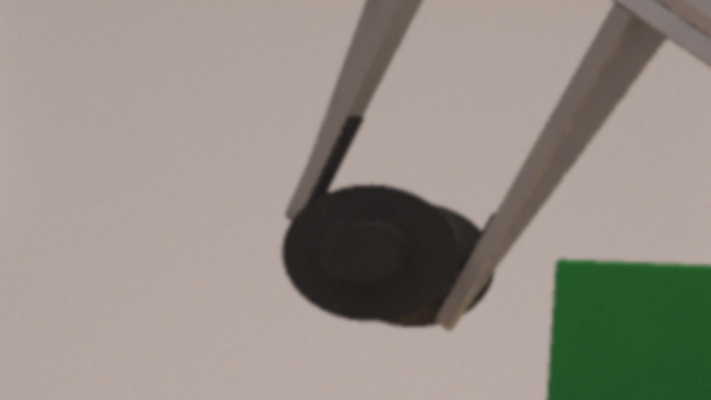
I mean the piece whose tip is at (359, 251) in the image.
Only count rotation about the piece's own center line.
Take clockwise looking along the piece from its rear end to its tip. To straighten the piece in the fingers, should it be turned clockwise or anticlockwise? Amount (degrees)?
Anticlockwise, 29.9 deg
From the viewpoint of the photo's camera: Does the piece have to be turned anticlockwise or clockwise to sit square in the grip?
Clockwise
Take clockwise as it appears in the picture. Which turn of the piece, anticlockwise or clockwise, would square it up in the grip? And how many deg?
Clockwise, 29.9 deg
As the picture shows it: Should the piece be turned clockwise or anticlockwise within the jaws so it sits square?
Clockwise
